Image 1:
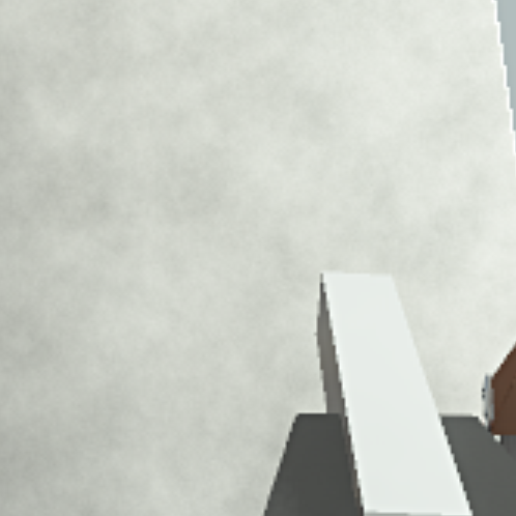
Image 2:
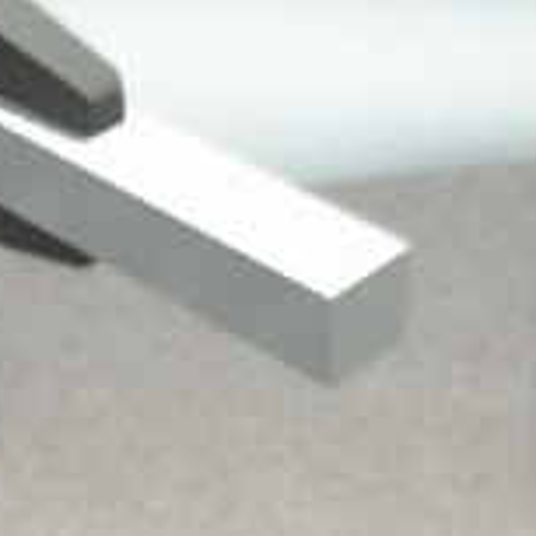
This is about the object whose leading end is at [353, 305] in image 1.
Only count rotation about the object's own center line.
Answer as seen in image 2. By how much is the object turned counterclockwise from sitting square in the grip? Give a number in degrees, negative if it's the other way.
3
